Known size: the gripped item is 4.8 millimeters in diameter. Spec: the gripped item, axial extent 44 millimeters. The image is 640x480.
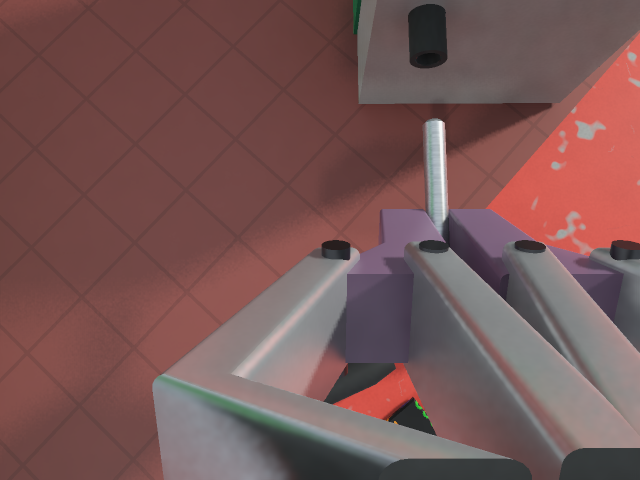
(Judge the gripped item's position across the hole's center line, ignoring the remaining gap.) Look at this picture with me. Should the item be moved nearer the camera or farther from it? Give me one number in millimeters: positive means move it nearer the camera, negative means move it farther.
+2 mm
